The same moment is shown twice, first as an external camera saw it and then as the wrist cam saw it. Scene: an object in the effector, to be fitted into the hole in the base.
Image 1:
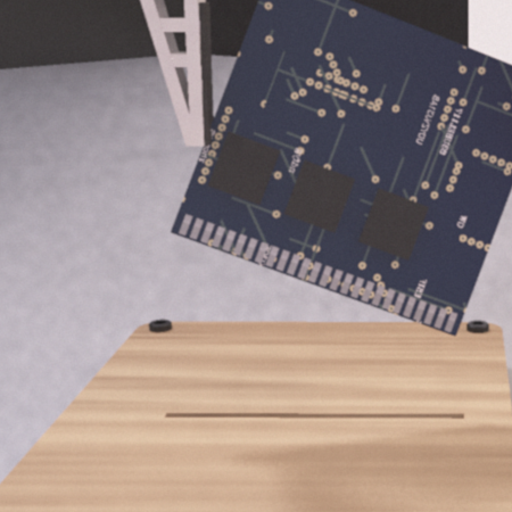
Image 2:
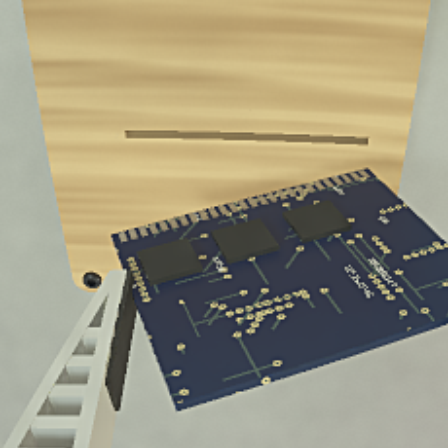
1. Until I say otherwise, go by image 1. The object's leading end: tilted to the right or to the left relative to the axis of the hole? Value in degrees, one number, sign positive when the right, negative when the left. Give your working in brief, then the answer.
Leading end at (315, 285)
30 mm back along its center line: (375, 127)
If it were straight, that would be at (311, 117)
The difference has a component of 64.5 px to the right
At about 5.72 px/mm, that's 64.5 / 5.72 = 11.3 mm
Its tail end leans asin(11.3 / 30) = 22° that way, so its leading end points to the left
Final answer: -22
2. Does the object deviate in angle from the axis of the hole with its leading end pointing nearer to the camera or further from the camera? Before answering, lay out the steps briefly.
If it were straight, the object would be seen about 74° from end-on
It's seen about 84° from end-on
Its tail end leans 84 - 74 = 10° further from the camera, so its leading end points nearer to the camera
Final answer: nearer
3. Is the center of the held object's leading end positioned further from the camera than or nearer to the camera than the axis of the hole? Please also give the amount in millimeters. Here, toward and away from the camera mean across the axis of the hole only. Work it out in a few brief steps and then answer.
Image 1: leading end at (315, 285), hole at (314, 415)
Image 2: leading end at (244, 202), hole at (246, 136)
Let g be the gap along the axis, d the offset away from image 1's camera, and s the offset to the right in image 1
s ≈ 0.7 mm
In image 1 it looks 22.9 mm out along the axis: 0.92 g + 0.39 d = 22.9
In image 2 it looks 12.9 mm out along the axis: 0.58 g - 0.8 d - 0.14 s = 12.9
Solving: g = 24.3 mm, d = 1.4 mm
Final answer: 1.4 mm further
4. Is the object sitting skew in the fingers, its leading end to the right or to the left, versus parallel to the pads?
left
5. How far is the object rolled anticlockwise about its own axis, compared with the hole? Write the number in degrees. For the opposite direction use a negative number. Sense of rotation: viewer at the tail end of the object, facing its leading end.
5
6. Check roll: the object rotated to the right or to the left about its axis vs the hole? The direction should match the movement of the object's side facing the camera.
right
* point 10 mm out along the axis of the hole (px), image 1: (313, 363)
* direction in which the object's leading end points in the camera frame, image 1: [-0.35, 0.94, -0.01]
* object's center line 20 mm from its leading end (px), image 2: (280, 253)
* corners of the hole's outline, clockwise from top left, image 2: (126, 130), (367, 137), (366, 145), (126, 137)
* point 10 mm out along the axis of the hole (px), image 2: (244, 164)
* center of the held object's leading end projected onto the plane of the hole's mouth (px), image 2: (248, 131)
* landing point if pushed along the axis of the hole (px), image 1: (318, 412)
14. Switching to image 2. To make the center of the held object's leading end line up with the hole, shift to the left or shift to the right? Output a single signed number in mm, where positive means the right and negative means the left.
-0.4
